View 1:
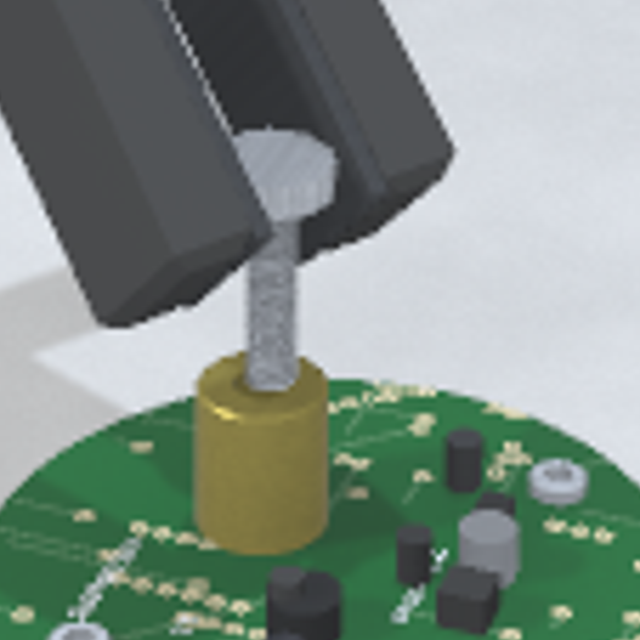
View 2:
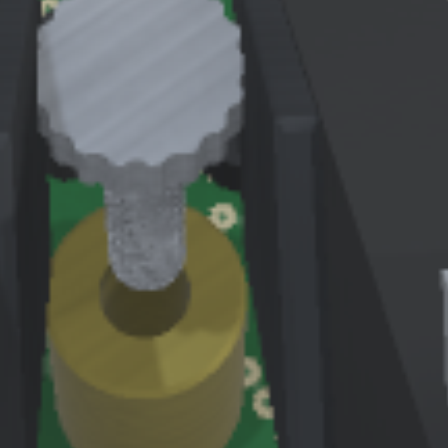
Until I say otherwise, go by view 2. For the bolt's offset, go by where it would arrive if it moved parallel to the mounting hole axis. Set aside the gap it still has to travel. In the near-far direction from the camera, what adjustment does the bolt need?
Move it nearer the camera.
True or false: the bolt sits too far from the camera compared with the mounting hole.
True
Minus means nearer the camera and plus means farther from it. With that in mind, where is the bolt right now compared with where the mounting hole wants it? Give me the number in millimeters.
+2 mm
